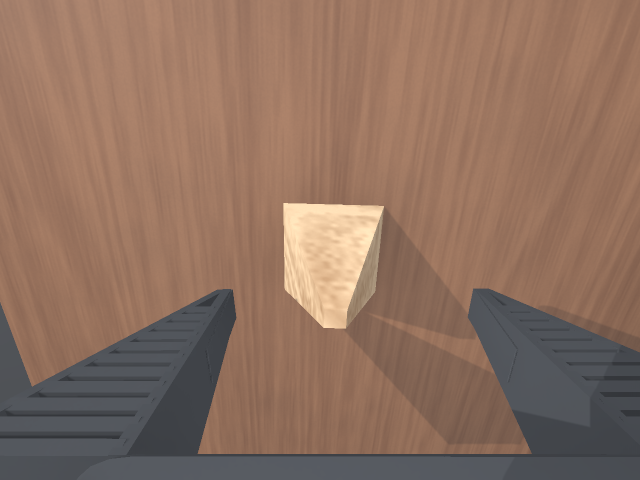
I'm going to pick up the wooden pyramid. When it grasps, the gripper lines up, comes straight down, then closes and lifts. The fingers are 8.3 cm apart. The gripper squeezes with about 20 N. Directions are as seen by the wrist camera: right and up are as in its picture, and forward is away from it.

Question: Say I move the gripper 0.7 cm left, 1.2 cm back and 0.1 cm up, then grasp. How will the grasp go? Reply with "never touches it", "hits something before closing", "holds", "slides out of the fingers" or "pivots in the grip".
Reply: holds

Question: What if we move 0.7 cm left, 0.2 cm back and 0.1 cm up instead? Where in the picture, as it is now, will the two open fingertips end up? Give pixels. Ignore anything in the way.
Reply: [212, 301] and [451, 301]

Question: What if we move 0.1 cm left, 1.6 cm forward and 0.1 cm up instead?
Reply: [241, 293] and [449, 293]
